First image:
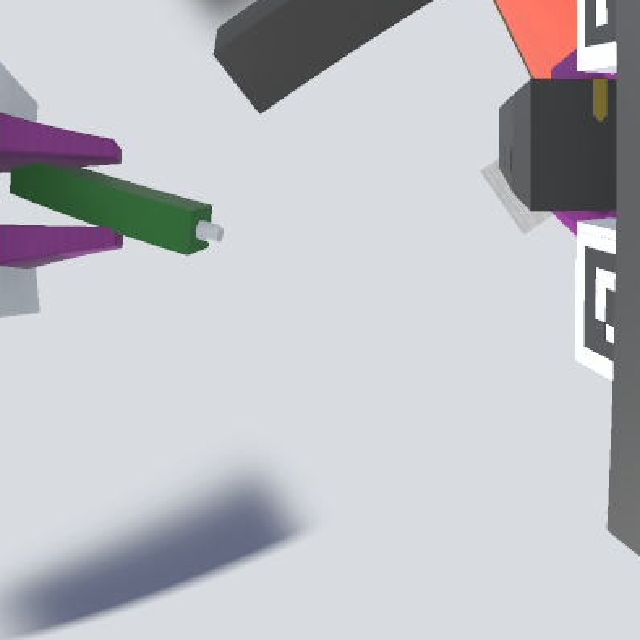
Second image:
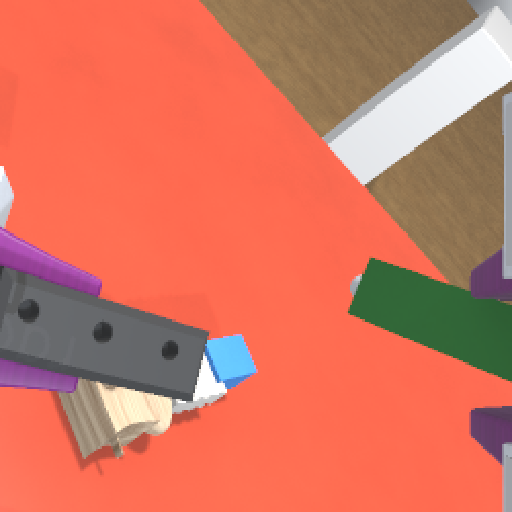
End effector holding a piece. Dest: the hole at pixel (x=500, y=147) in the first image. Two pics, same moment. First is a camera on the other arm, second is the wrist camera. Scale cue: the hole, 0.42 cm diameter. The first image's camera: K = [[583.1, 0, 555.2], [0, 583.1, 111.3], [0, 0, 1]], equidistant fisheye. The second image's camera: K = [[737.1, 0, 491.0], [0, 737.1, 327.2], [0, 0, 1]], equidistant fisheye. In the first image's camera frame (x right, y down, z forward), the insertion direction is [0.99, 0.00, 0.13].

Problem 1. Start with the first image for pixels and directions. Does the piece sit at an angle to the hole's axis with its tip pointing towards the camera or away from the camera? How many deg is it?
0.6 degrees towards
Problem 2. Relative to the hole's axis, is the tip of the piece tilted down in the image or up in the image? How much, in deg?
10.2 degrees down
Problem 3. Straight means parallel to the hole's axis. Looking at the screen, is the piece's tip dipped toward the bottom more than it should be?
Yes
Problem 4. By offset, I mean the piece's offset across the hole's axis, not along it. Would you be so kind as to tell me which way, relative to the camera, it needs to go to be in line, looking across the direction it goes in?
Away from the camera
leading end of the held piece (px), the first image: [220, 235]
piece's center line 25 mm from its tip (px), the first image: [119, 205]
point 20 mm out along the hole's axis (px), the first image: [394, 147]
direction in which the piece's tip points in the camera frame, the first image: [0.98, 0.18, 0.10]
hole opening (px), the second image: [170, 351]
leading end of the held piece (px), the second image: [357, 285]
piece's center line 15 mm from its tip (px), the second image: [430, 313]
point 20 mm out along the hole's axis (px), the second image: [224, 366]
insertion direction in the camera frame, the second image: [-0.82, -0.12, 0.56]
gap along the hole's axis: 54.3 mm
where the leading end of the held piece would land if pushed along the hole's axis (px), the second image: [172, 265]
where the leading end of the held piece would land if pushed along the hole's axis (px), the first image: [502, 242]
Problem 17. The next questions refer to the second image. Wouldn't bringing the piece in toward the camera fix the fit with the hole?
No
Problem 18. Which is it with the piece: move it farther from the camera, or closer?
Move it farther from the camera, 3.5 mm.
